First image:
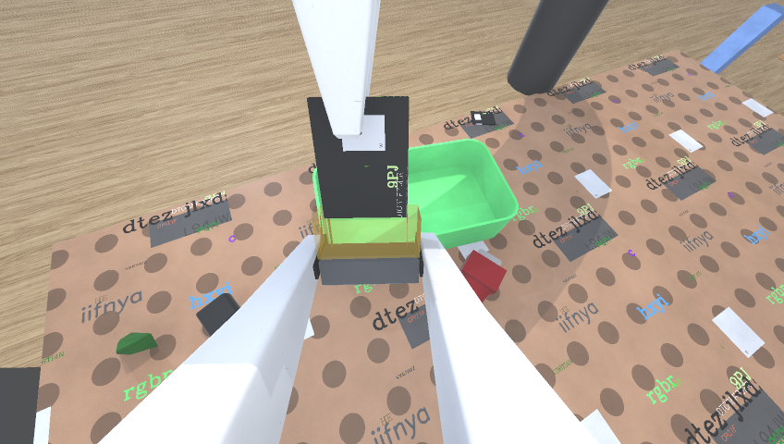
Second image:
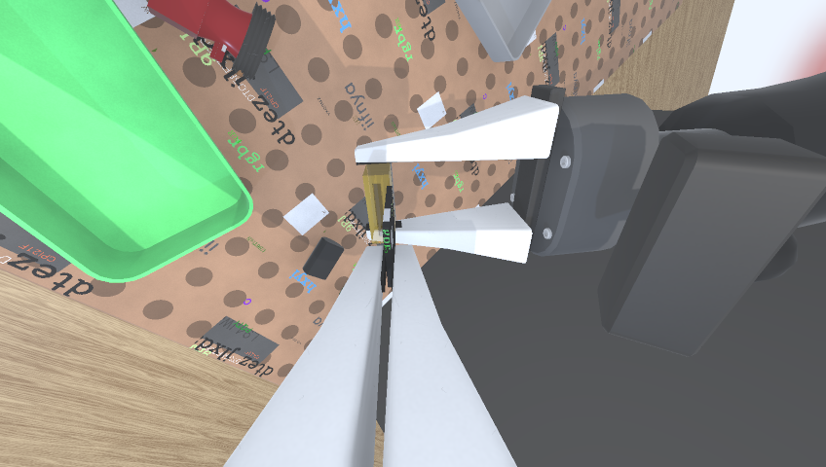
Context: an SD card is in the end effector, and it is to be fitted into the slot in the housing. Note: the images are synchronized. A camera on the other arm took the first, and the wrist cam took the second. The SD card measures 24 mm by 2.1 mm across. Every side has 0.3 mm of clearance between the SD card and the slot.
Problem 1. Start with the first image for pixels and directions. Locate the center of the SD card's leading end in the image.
(366, 216)

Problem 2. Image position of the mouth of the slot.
(367, 212)

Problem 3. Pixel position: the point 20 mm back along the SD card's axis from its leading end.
(361, 147)

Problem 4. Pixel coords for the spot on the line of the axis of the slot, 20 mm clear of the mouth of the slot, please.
(363, 147)

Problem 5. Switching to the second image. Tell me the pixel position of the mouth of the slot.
(379, 211)

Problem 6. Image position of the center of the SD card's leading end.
(391, 212)

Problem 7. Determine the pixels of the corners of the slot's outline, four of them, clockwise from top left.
(373, 184), (380, 184), (385, 235), (379, 236)

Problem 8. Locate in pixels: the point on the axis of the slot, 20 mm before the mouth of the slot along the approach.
(376, 238)

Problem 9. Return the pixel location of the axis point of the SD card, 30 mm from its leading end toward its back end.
(388, 256)

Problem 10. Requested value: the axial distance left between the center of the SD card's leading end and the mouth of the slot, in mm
1.0 mm

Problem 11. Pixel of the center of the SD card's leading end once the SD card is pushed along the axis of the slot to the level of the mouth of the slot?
(391, 211)

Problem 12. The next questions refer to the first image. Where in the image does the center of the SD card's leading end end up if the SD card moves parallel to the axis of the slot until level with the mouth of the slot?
(366, 219)

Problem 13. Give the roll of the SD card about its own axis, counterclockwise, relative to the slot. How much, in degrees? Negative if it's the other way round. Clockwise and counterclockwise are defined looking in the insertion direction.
-1

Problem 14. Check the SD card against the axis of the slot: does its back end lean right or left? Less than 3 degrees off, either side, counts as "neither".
neither

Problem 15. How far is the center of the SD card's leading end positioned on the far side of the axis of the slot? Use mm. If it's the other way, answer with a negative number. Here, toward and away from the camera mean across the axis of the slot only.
-4.8

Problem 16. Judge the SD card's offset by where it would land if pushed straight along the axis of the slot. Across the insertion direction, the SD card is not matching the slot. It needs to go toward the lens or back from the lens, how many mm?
Back from the lens, 4.8 mm.

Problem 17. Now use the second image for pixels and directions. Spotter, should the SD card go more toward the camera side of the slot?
No
